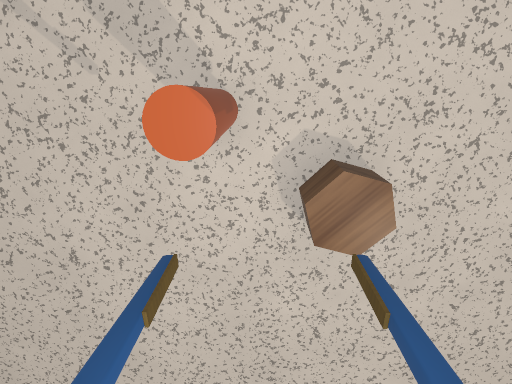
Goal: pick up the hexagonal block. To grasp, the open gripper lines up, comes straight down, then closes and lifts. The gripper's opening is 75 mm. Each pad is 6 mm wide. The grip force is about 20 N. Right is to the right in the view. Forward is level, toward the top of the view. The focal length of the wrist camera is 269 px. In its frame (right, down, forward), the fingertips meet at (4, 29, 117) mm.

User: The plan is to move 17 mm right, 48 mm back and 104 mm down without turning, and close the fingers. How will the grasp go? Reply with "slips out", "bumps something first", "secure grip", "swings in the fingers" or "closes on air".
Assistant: bumps something first

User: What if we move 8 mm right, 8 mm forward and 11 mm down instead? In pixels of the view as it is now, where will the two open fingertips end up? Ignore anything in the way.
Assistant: (201, 231) and (364, 231)

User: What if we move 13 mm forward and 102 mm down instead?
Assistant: (215, 170) and (312, 169)

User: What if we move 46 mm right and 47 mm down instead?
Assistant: (278, 215) and (405, 214)

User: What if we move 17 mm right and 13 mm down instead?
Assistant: (221, 244) and (378, 244)
